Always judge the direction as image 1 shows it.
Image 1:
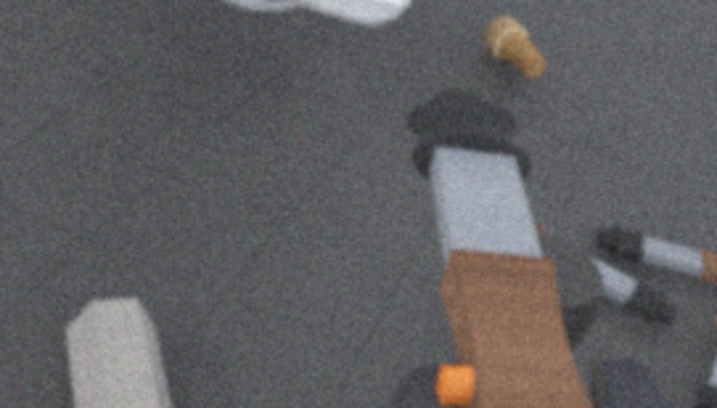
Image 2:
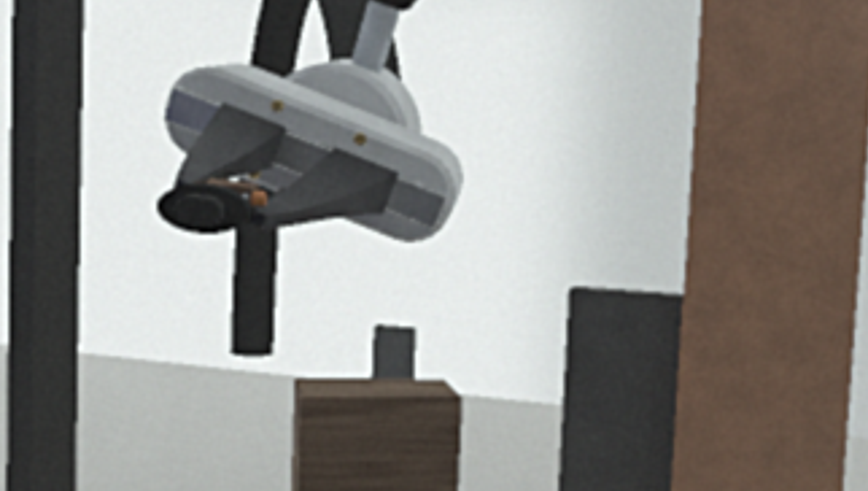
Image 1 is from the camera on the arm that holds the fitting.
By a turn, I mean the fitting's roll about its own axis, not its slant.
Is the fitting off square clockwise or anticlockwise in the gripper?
clockwise
